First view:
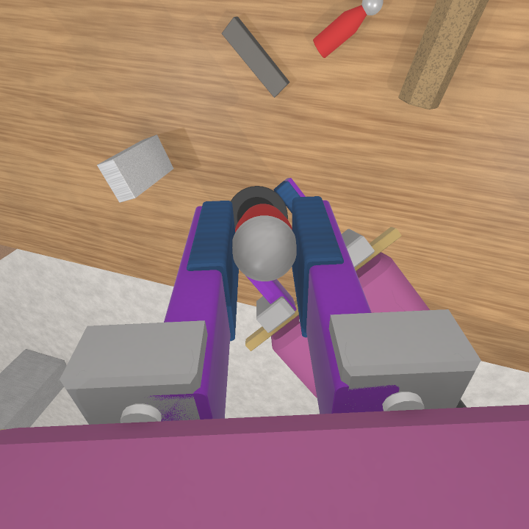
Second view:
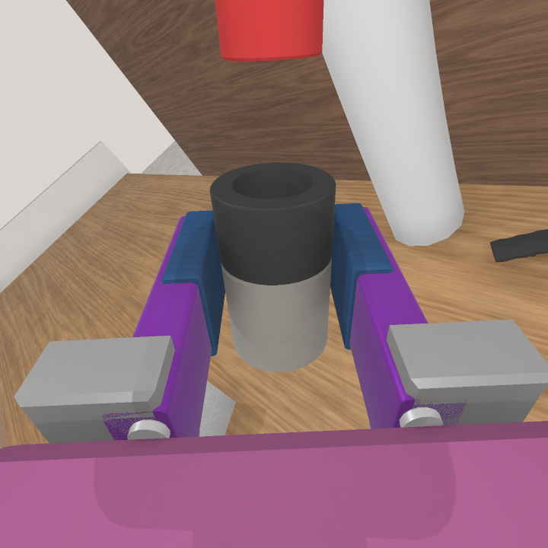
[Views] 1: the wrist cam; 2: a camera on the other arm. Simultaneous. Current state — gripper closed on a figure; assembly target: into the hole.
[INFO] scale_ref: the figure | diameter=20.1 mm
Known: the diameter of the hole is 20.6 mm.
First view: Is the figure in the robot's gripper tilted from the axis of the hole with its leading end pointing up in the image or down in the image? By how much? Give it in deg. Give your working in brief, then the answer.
Leading end at (263, 227)
50 mm back along its center line: (264, 244)
If it were straight, that would be at (264, 245)
The difference has a component of 1.0 px up in the image
At about 3.38 px/mm, that's 1.0 / 3.38 = 0.3 mm
Its rear end leans asin(0.3 / 50) = 0° that way
So: 0°

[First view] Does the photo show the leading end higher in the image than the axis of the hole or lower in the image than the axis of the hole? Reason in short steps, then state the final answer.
Leading end at (263, 227), hole at (257, 217)
Gap along the axis ≈ 27.3 mm
Pushed straight in, it lands at (262, 221)
Its miss has a component of 3.8 px down in the image
Scale that way ≈ 1.97 px/mm
Offset = 3.8 / 1.97 = 1.9 mm
So: lower

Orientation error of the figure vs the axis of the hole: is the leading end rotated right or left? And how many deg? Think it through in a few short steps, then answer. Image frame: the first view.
Leading end at (263, 227)
50 mm back along its center line: (264, 244)
If it were straight, that would be at (264, 245)
The difference has a component of 0.1 px right
At about 3.42 px/mm, that's 0.1 / 3.42 = 0.0 mm
Its rear end leans asin(0.0 / 50) = 0° that way
So: 0°
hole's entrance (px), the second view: (272, 182)
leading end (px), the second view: (271, 56)
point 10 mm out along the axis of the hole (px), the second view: (270, 141)
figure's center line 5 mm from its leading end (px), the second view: (270, 26)
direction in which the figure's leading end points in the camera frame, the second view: [0.04, 0.82, 0.57]
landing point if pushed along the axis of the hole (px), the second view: (277, 187)

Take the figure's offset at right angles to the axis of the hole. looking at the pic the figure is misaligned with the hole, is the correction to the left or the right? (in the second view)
to the left

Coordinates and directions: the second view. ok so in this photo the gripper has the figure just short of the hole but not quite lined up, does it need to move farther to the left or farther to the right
farther to the left

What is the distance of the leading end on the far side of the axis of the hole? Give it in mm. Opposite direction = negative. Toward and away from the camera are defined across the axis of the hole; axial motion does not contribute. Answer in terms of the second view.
-3.4
